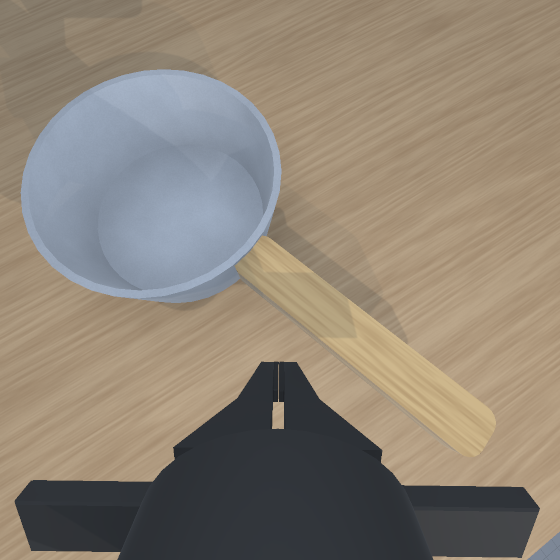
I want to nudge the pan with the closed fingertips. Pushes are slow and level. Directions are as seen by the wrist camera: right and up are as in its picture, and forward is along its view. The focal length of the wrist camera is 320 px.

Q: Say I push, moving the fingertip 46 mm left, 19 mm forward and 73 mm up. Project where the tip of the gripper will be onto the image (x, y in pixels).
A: [184, 204]

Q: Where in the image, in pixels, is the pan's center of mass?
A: [185, 213]

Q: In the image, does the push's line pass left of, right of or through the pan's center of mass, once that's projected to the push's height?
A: Through it

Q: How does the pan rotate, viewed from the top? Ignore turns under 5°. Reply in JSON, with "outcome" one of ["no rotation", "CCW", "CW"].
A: {"outcome": "no rotation"}

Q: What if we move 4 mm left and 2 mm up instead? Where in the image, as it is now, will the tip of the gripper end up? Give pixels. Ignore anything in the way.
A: [269, 361]

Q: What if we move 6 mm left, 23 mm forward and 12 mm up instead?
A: [266, 330]

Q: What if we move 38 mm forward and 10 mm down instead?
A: [279, 366]

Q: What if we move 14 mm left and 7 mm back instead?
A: [244, 371]

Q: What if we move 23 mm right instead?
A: [332, 366]
